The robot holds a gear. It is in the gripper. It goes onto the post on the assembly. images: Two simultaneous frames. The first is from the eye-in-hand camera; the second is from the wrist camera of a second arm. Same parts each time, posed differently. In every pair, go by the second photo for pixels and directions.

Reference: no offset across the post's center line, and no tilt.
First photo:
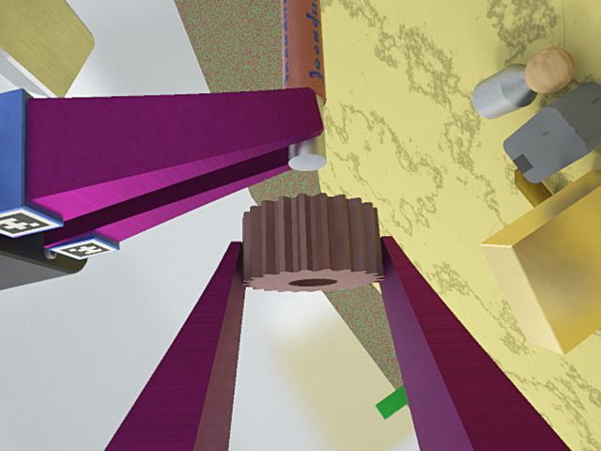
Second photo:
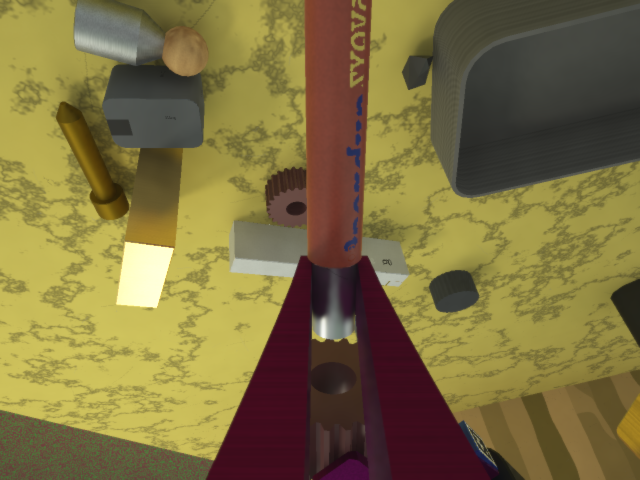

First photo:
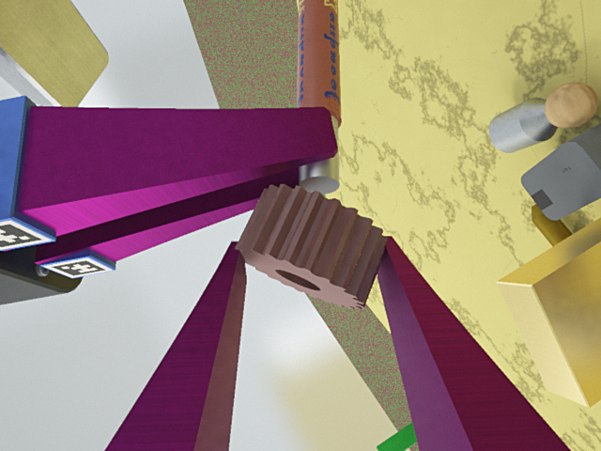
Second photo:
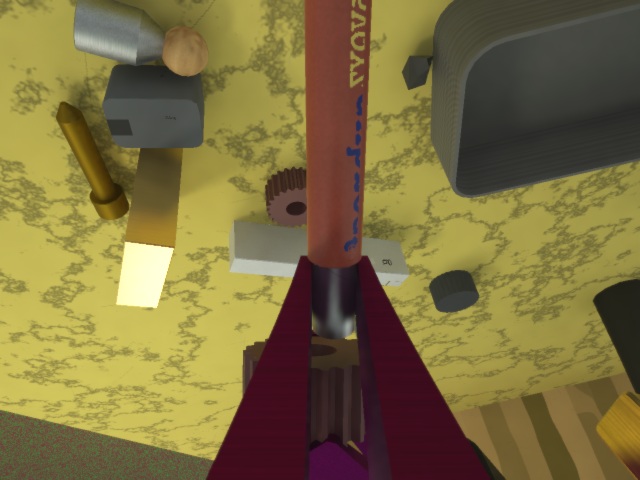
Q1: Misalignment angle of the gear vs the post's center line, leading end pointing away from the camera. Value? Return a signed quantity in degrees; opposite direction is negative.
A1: 23

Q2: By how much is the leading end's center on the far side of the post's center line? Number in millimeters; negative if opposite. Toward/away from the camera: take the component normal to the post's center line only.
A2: 1
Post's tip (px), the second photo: (333, 326)
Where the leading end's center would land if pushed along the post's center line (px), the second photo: (312, 324)

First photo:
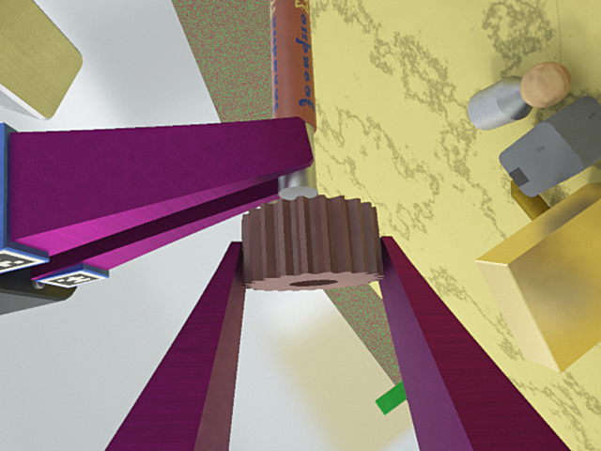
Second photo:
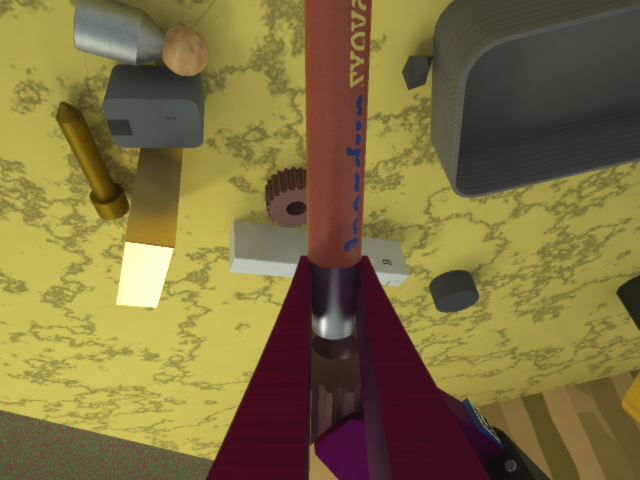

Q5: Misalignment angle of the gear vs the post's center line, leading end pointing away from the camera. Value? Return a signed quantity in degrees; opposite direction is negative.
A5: -1

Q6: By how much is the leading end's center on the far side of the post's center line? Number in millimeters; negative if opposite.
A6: 3
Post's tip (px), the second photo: (333, 326)
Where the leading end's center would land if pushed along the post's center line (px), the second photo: (335, 320)

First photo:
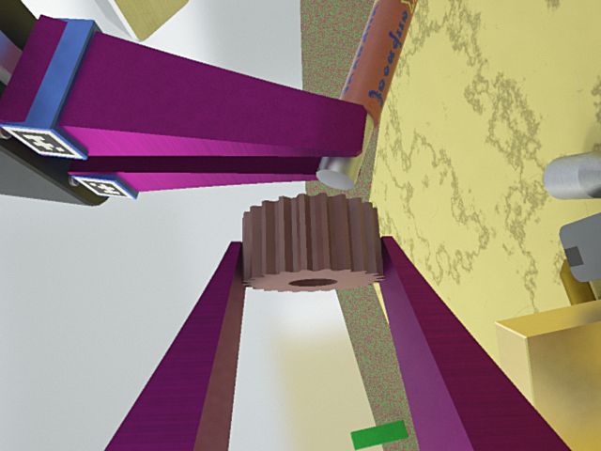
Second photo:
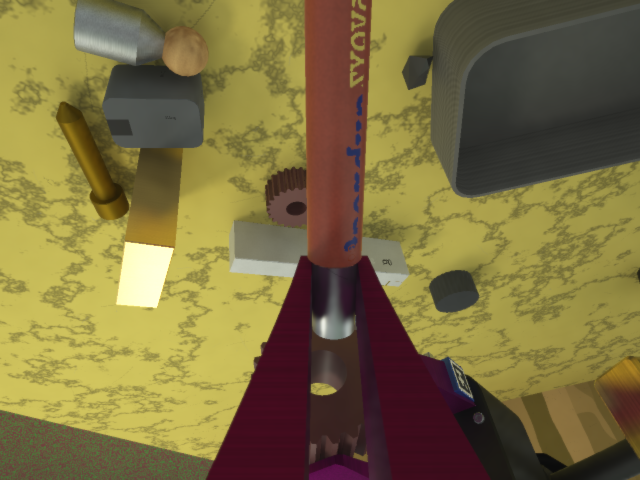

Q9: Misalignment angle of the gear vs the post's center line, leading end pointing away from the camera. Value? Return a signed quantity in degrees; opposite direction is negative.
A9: -21

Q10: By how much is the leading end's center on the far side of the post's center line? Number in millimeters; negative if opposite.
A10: -4
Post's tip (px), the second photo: (333, 326)
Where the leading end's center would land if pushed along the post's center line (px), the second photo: (322, 335)

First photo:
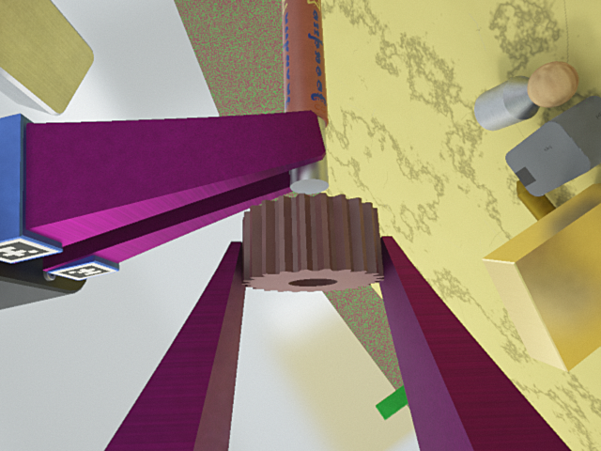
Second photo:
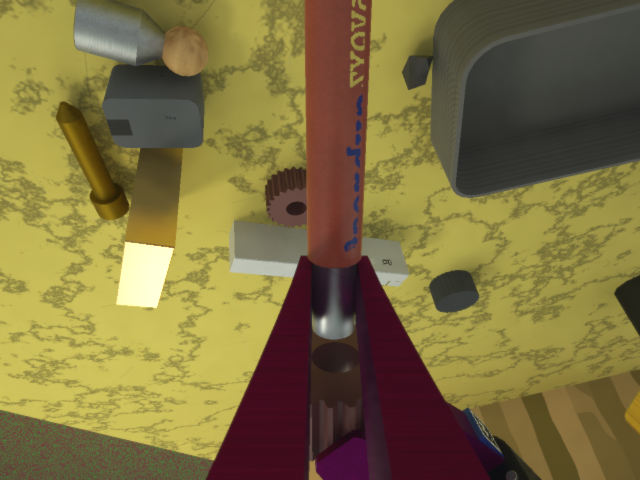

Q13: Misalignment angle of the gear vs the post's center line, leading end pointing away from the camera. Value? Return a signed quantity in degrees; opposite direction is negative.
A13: 0

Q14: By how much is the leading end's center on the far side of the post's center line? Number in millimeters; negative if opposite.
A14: 0
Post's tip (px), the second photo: (333, 326)
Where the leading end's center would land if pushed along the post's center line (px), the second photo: (336, 327)

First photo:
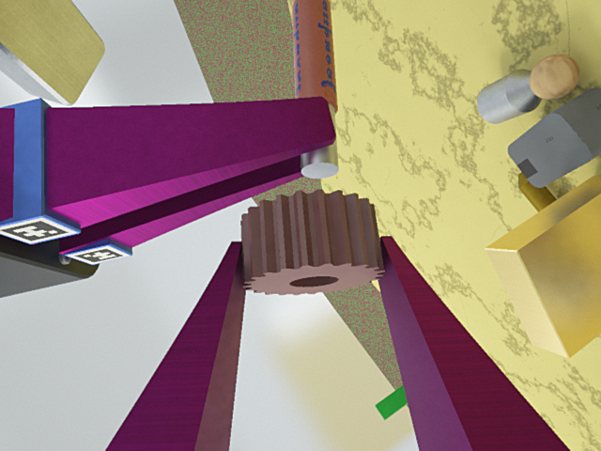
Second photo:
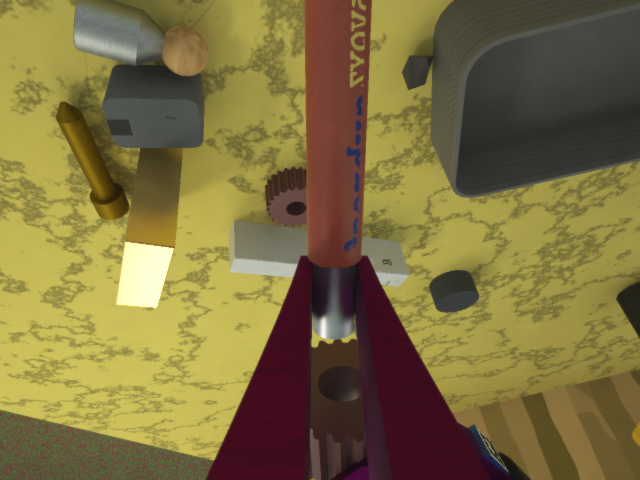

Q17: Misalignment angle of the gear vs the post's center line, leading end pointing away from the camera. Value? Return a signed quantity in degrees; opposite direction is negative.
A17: -3

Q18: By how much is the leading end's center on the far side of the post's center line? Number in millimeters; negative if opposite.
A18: -4
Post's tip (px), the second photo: (333, 326)
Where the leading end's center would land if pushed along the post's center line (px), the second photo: (343, 335)
